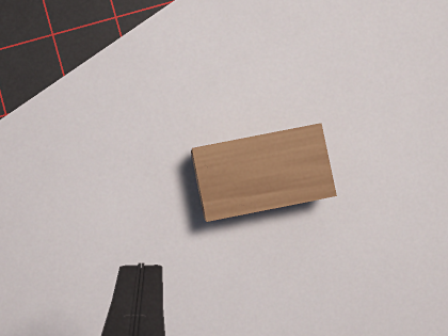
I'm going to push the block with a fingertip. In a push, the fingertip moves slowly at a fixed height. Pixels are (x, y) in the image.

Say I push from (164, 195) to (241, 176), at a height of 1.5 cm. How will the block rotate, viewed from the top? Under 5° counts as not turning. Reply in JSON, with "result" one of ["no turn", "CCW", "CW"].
{"result": "no turn"}
